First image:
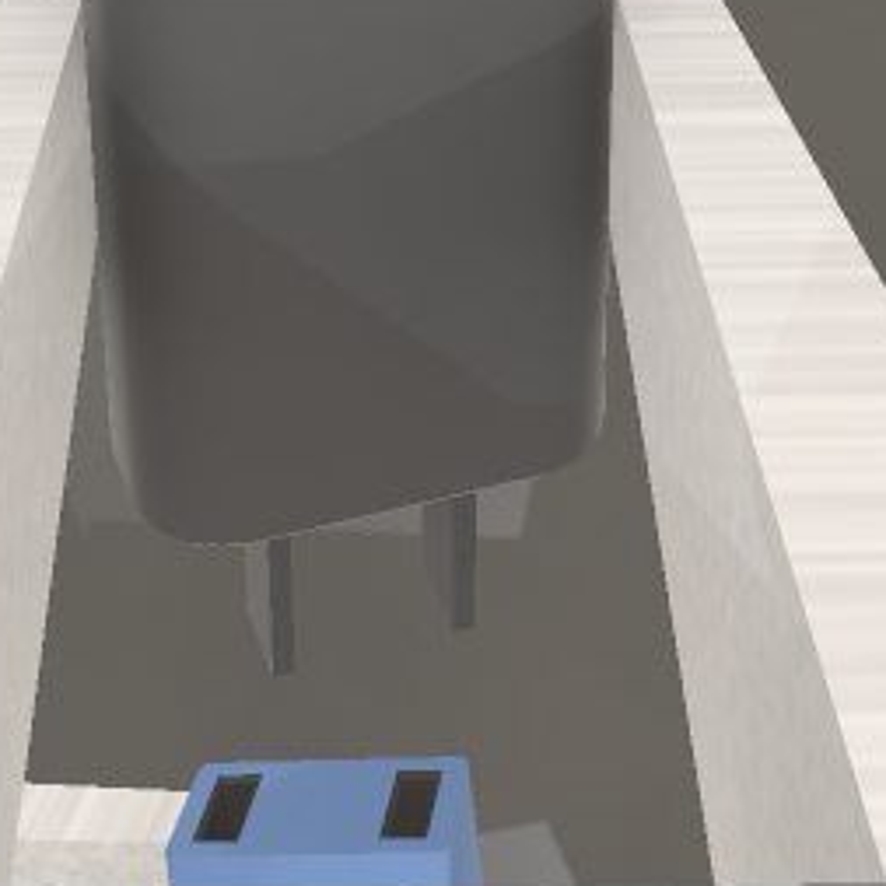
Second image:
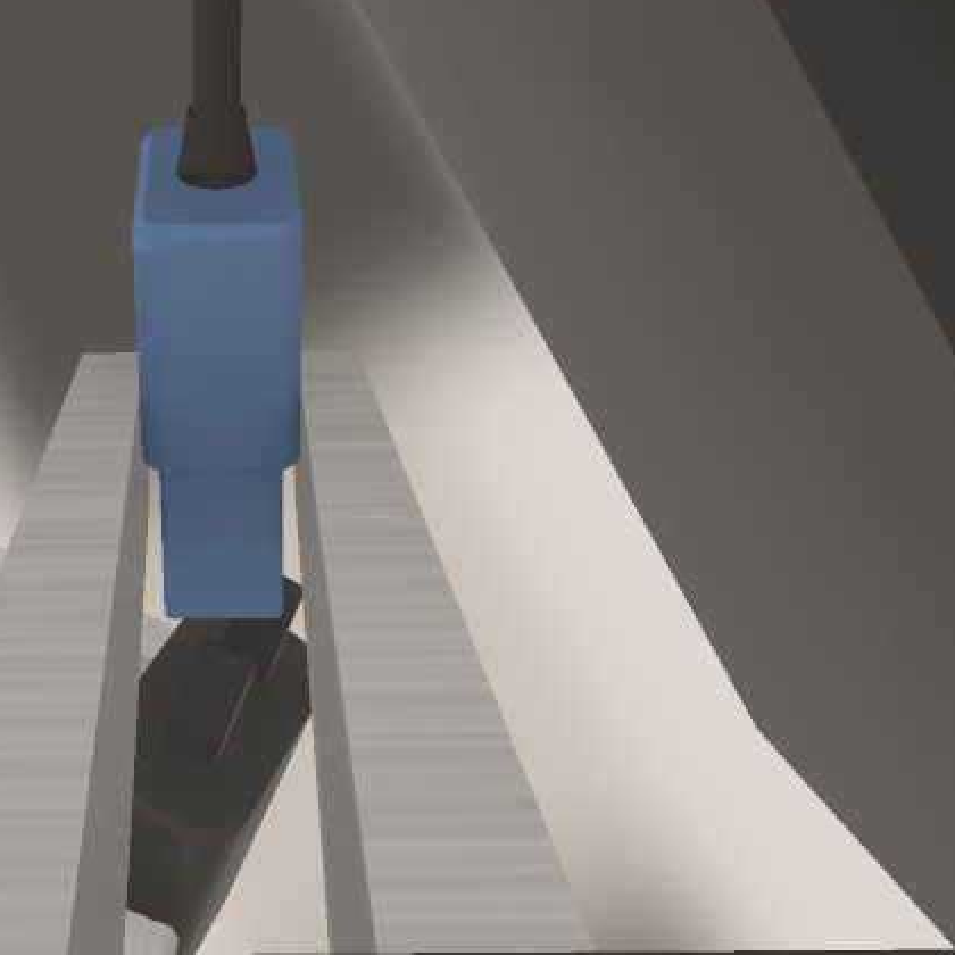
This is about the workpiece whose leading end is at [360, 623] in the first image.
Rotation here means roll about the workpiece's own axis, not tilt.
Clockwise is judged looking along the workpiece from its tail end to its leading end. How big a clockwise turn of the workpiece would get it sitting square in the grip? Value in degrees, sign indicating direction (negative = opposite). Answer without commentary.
18

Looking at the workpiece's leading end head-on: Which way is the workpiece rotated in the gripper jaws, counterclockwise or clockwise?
Clockwise

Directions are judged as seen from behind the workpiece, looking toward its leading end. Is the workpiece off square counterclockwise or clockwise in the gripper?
Counterclockwise
